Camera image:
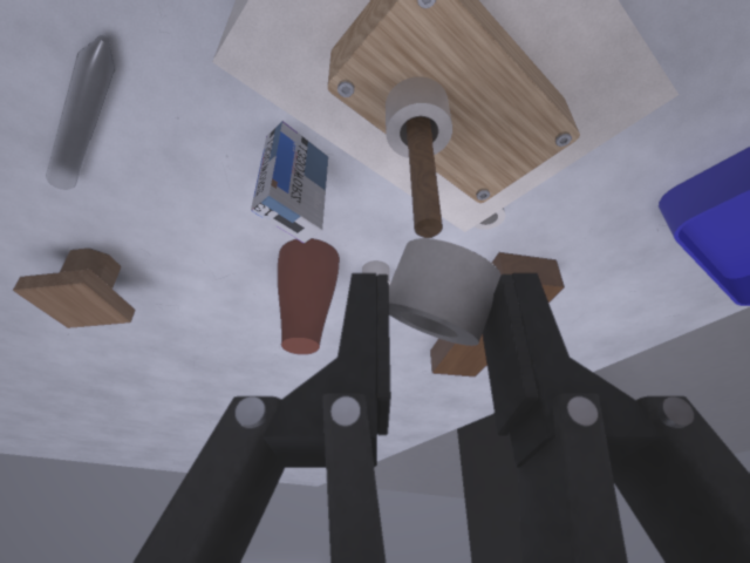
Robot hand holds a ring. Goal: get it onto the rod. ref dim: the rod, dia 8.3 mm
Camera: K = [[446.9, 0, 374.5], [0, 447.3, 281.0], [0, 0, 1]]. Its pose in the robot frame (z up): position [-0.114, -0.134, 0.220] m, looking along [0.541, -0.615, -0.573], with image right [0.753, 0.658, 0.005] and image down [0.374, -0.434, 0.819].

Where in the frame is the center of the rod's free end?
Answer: [428, 232]
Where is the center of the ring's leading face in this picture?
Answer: [452, 262]
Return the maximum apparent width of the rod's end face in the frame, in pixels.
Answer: 19
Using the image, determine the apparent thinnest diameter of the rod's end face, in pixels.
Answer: 13
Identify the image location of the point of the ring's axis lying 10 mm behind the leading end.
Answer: [437, 301]
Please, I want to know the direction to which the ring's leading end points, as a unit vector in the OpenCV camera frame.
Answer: [0.38, -0.89, 0.24]
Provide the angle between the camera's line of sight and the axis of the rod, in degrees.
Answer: 49
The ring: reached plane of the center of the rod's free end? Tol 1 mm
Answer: no
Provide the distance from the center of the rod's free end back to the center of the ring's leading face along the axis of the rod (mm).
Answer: 22.6
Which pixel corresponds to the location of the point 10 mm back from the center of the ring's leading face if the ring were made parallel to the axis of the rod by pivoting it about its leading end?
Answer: [457, 299]
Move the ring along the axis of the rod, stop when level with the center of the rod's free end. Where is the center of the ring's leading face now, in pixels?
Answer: [443, 192]
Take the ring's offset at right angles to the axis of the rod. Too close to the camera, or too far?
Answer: Too close.
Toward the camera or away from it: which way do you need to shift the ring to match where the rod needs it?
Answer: Away
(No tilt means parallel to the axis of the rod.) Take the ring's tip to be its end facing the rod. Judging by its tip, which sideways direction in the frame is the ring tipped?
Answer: Right
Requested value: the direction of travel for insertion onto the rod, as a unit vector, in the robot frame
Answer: [0.00, 0.00, -1.00]
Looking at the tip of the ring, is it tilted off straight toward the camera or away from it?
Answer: Toward
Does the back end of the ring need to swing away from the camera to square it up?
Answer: No
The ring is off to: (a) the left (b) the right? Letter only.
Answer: b
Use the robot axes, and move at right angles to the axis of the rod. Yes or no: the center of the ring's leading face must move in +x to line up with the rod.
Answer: yes
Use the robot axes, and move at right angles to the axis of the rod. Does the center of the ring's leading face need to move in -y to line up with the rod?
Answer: yes
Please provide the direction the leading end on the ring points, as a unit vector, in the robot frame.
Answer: [0.08, 0.49, -0.87]
